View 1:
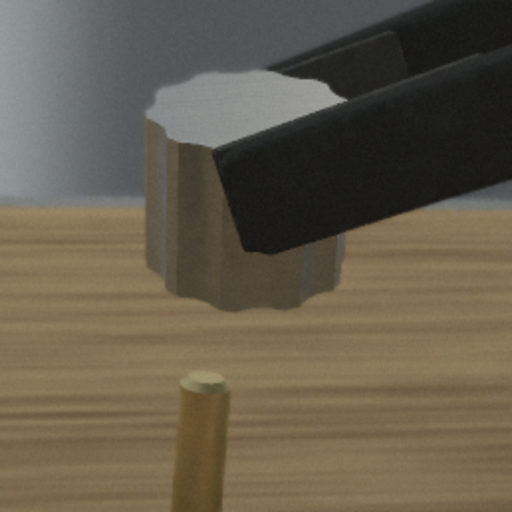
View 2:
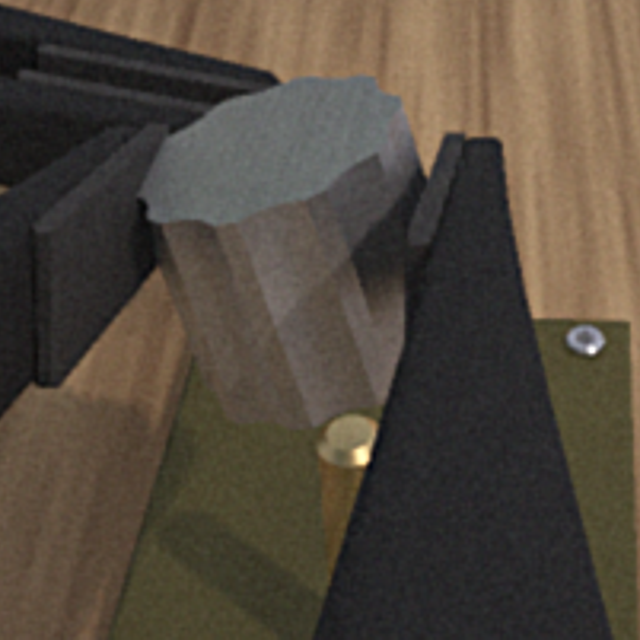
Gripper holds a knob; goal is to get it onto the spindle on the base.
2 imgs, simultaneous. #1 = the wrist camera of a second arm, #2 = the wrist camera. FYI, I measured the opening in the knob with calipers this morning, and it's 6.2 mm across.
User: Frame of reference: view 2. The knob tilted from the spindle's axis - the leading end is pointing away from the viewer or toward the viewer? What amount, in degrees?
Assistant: Toward, 9°
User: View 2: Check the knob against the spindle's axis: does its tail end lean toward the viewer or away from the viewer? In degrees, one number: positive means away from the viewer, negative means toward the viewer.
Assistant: 9
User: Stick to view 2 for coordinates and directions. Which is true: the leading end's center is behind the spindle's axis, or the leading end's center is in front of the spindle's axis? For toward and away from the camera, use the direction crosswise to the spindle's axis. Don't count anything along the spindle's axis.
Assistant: In front
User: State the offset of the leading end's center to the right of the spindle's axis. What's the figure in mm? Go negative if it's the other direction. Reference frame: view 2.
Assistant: -0.6
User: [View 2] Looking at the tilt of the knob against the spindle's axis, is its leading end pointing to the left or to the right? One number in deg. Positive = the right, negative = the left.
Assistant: 14
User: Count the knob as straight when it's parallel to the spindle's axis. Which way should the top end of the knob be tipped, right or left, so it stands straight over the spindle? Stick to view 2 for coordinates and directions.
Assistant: It should be tipped right.
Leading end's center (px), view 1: (244, 259)
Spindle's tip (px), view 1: (206, 377)
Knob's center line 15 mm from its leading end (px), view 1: (248, 139)
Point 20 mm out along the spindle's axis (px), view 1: (218, 207)
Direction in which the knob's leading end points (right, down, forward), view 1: [0.06, 0.89, 0.45]
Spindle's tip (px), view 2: (350, 432)
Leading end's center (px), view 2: (336, 337)
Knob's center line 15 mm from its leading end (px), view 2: (280, 182)
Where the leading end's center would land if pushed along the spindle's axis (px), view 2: (345, 462)
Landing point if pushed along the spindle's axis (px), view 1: (234, 377)
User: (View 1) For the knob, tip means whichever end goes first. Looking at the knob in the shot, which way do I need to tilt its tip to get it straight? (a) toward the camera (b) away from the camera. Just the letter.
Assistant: a
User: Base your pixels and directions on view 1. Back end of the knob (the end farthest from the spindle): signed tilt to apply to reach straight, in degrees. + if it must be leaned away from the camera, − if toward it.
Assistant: 16°
